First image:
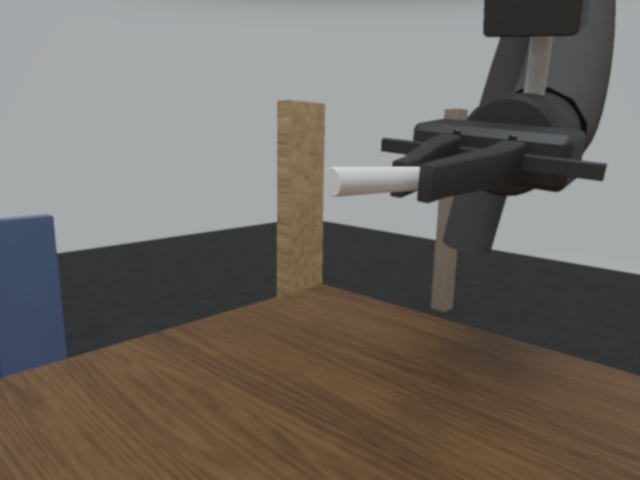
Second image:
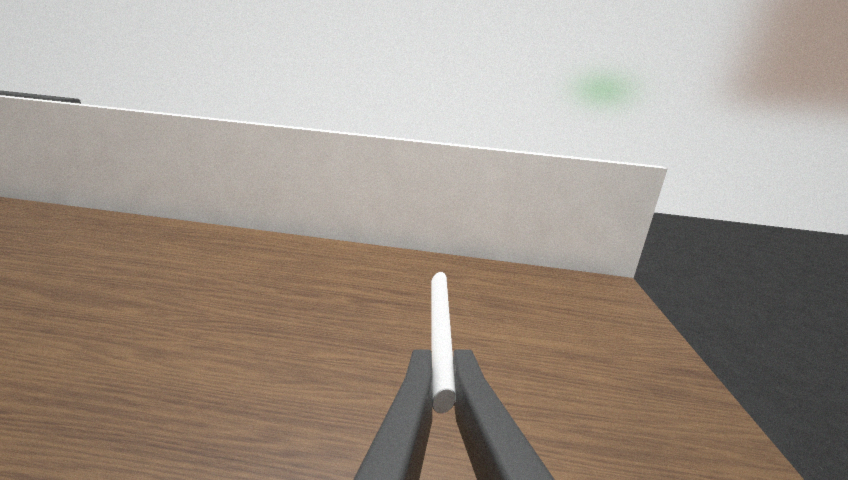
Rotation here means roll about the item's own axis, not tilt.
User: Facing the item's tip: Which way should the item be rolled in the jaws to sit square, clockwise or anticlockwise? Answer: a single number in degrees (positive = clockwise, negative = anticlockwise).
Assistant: 16
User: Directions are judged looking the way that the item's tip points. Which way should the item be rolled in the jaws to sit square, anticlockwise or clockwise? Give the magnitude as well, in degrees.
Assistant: 16° anticlockwise
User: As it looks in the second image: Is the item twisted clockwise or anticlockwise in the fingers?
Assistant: Clockwise
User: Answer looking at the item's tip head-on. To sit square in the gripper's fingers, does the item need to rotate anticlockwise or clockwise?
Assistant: Clockwise
